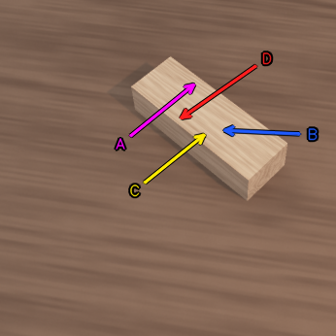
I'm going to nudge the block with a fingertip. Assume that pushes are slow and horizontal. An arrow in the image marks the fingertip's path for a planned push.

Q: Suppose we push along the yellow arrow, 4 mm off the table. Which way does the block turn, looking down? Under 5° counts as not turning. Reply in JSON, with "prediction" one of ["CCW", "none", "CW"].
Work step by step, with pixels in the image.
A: The push goes from [144, 182] to [203, 135].
In the image, it goes mostly right.
The center of mass is at [207, 125]. Projected to the push's height, it's at [207, 132].
The push's line passes through the center of mass.
Pushing right, through the center of mass, slides it with almost no turn.
Answer: {"prediction": "none"}
